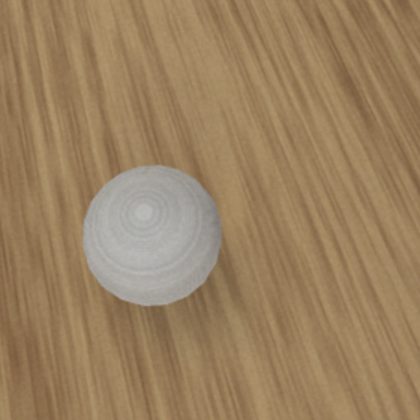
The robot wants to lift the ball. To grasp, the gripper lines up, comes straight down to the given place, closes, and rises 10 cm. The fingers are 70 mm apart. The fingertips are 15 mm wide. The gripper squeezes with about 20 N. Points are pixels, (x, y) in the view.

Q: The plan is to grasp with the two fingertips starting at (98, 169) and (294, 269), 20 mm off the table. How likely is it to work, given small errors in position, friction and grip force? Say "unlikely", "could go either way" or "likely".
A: likely
